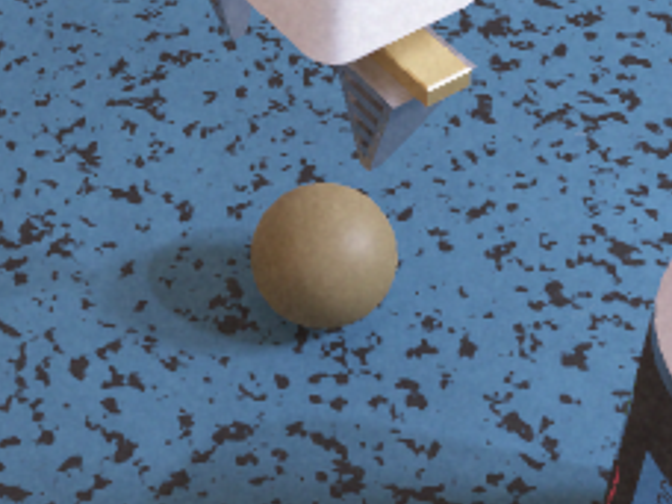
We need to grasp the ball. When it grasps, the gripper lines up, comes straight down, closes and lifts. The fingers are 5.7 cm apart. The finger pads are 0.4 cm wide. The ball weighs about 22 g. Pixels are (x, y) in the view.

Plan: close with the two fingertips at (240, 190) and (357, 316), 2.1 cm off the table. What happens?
It's held firmly, and lifts cleanly.
